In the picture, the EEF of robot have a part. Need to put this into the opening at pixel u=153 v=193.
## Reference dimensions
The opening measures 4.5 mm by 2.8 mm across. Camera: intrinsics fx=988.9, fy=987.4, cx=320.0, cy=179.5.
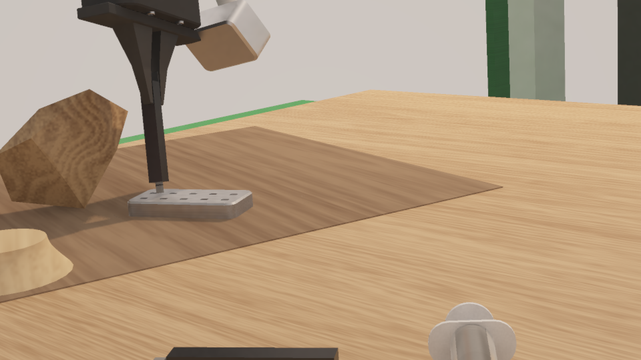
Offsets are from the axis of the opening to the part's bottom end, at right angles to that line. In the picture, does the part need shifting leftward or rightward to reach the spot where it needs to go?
It needs shifting leftward.

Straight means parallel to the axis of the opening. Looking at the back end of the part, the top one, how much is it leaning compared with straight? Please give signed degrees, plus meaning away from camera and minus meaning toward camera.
+16°
